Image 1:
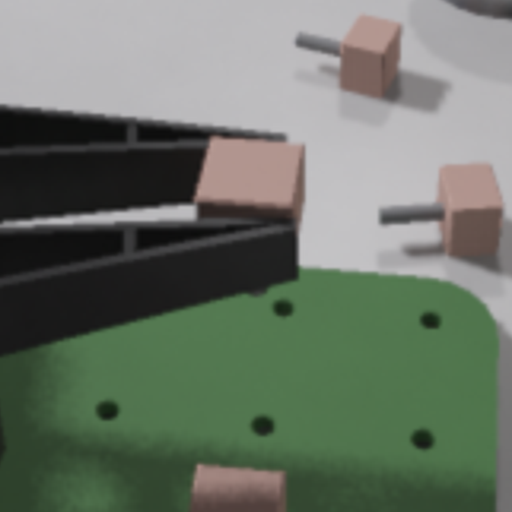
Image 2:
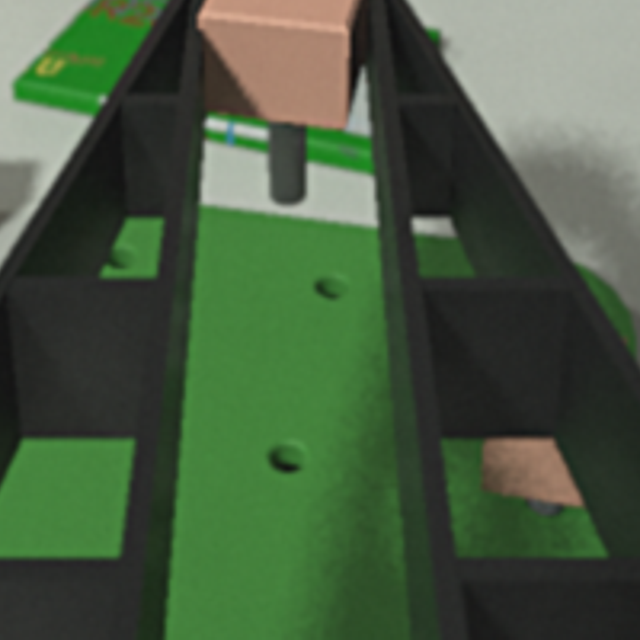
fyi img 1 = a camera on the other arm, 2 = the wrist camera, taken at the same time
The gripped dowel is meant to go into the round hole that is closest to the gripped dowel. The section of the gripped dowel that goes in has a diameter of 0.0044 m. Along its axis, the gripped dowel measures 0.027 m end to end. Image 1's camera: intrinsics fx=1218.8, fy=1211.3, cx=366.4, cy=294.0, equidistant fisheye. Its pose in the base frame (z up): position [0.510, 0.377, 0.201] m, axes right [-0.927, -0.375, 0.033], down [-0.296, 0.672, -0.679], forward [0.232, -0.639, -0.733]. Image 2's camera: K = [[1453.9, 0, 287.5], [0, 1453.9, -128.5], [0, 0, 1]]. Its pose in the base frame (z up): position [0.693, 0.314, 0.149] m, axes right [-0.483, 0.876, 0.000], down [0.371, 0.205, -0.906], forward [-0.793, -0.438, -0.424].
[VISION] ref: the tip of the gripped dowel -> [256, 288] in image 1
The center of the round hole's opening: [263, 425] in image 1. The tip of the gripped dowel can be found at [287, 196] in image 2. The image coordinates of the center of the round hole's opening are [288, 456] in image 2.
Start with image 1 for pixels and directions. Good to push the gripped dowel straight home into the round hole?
Yes. It's lined up and straight, so push it straight in.
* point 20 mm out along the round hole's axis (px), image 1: [260, 361]
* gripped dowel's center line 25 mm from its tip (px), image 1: [251, 181]
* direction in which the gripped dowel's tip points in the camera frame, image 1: [-0.03, 0.68, 0.74]
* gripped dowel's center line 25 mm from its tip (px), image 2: [288, 3]
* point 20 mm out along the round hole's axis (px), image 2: [288, 331]
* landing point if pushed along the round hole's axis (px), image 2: [287, 456]
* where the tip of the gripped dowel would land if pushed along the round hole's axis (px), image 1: [263, 425]
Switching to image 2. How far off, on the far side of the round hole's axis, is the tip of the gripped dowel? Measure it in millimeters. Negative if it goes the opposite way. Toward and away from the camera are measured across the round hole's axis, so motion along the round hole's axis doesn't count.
0.0
